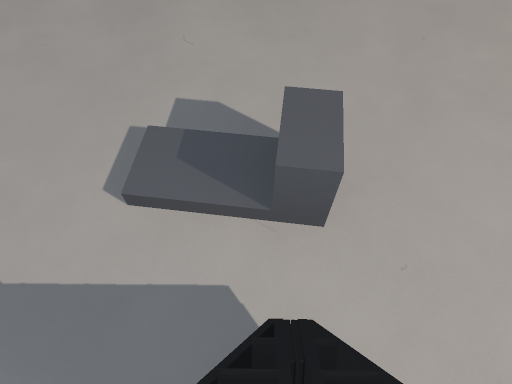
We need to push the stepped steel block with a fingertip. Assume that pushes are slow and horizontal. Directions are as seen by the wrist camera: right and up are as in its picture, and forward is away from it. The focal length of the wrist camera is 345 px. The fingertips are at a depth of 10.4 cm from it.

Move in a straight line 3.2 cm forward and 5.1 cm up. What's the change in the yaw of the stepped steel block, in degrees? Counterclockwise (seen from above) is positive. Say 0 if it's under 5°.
13

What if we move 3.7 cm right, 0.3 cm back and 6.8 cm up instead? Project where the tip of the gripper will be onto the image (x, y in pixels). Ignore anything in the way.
[415, 112]
